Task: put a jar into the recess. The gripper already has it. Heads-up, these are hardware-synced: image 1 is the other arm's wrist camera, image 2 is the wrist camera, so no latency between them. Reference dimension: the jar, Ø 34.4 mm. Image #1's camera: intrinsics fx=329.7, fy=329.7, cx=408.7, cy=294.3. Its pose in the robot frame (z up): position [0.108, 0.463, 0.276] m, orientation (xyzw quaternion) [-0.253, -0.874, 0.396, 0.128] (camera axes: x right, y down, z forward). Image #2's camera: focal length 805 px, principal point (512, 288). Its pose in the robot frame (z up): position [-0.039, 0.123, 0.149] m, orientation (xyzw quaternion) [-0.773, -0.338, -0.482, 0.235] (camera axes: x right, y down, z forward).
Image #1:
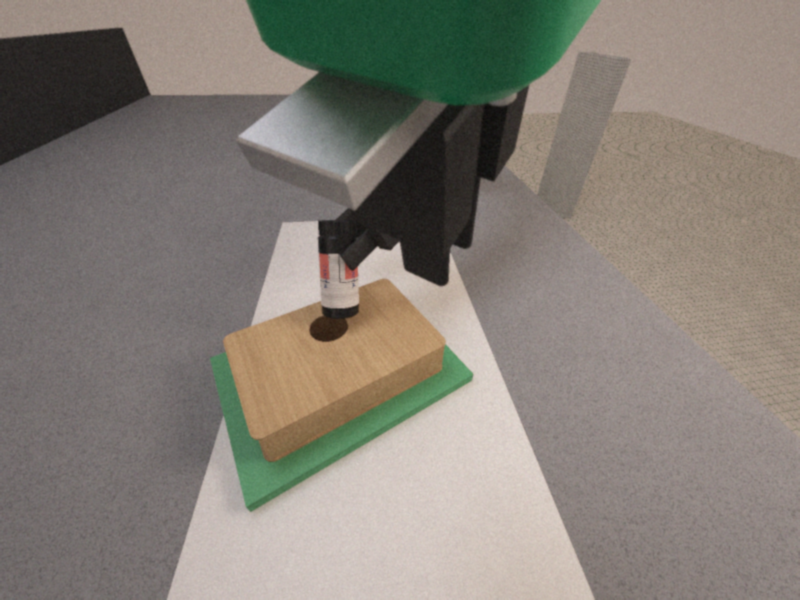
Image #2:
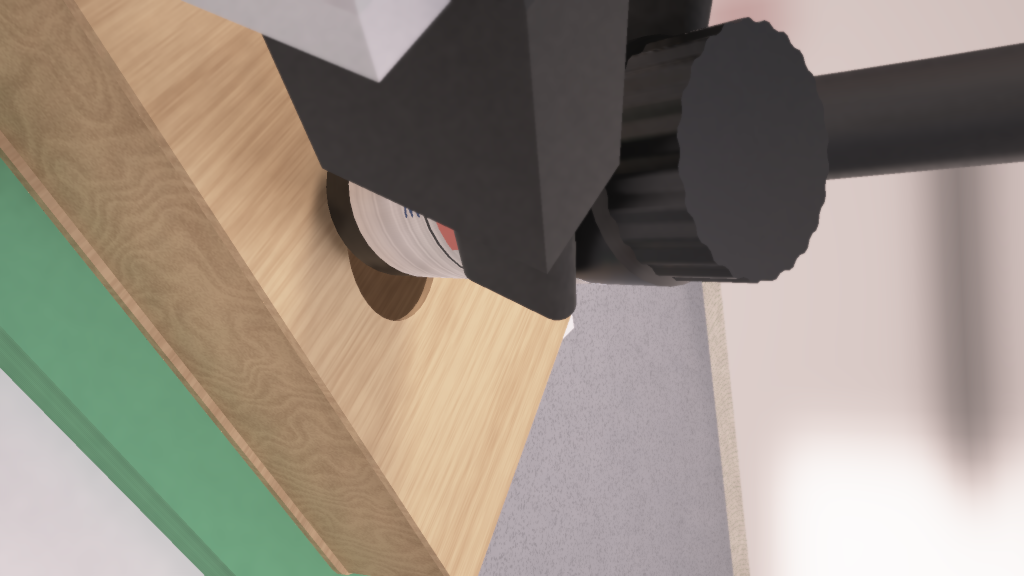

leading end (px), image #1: (340, 313)
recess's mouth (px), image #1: (328, 327)
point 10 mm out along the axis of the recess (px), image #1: (327, 319)
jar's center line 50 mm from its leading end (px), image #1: (338, 261)
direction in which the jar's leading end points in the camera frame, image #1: [-0.02, 0.96, 0.26]
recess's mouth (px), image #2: (395, 240)
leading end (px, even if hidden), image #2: (398, 192)
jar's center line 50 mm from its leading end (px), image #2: (564, 174)
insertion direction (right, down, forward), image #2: [-0.90, 0.04, 0.42]
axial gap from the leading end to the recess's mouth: 8.4 mm
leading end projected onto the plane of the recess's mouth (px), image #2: (364, 195)
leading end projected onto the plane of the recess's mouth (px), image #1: (341, 320)
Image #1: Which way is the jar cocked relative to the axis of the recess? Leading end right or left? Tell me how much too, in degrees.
left, 7°
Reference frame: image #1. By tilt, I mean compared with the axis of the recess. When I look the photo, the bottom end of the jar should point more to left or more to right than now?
right
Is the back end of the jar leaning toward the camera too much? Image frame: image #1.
No
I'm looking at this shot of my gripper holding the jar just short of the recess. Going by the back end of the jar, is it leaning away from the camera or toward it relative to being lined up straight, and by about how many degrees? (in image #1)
Away from the camera, 25°
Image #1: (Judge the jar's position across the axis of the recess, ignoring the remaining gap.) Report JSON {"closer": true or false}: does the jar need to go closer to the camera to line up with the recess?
{"closer": true}
